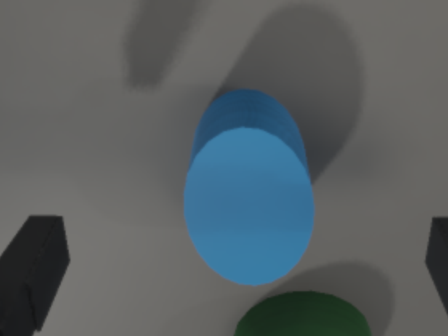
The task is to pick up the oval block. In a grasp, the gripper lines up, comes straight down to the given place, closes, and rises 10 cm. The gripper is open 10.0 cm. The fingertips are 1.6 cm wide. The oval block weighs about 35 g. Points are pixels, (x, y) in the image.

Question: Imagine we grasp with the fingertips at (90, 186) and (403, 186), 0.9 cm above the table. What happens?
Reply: It's held firmly, and lifts cleanly.
